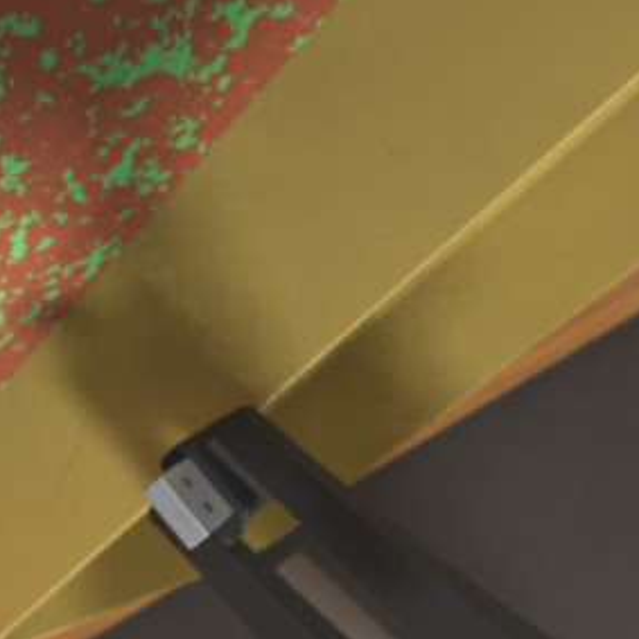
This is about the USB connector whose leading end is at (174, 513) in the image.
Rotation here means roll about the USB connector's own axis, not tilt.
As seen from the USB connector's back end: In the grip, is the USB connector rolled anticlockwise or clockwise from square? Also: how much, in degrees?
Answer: 7 degrees anticlockwise
